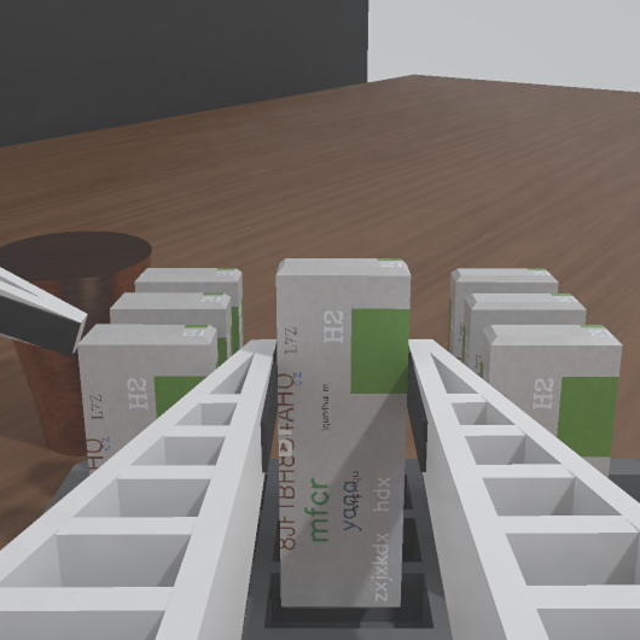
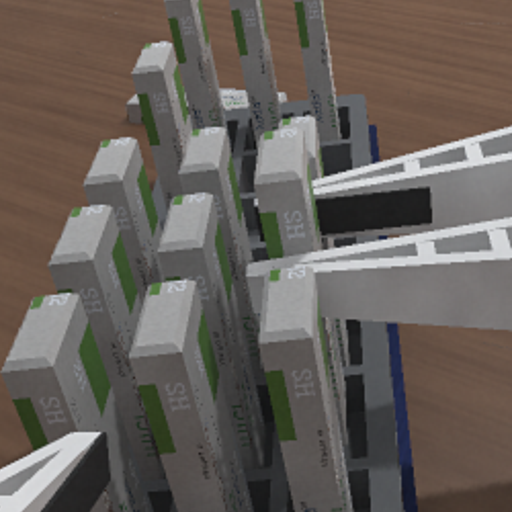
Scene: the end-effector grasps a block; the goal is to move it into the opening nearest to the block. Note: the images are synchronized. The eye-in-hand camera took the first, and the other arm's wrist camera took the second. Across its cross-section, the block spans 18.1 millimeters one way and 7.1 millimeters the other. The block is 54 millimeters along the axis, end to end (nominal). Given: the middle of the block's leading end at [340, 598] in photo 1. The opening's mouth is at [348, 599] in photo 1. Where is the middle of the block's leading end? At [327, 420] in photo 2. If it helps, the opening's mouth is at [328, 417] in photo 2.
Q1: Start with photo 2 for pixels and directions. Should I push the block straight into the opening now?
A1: Yes. It's lined up and straight, so slide it straight in.

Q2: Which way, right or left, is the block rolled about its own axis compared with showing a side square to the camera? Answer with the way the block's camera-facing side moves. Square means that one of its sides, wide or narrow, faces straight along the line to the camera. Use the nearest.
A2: Left

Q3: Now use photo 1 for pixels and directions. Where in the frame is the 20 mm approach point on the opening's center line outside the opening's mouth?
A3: [349, 484]

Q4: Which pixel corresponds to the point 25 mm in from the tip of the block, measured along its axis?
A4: [341, 451]

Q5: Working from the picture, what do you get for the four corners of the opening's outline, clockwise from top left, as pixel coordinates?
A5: [270, 572], [424, 572], [434, 628], [263, 628]

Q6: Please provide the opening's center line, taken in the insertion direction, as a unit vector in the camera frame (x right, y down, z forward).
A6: [0.00, 0.96, 0.30]

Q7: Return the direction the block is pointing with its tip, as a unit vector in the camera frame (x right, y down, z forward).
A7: [-0.01, 0.96, 0.29]

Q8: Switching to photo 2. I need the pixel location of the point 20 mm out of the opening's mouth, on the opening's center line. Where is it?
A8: [312, 329]

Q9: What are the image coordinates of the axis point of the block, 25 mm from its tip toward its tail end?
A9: [307, 307]

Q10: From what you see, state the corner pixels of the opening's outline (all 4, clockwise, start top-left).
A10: [292, 381], [363, 373], [368, 457], [288, 465]

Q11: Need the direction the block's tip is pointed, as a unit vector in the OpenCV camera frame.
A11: [0.12, 0.78, 0.62]

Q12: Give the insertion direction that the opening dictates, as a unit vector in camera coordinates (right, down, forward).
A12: [0.11, 0.78, 0.62]

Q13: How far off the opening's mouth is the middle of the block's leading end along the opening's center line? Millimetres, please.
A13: 0.2 mm

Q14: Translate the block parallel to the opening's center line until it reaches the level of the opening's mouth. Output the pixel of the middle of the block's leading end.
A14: [328, 421]

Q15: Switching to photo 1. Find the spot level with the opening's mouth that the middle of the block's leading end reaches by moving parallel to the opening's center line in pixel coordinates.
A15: [340, 599]

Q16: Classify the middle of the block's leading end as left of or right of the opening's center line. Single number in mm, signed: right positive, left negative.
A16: -1.2

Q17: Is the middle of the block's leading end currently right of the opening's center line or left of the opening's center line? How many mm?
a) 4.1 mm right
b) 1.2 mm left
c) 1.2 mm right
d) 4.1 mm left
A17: b
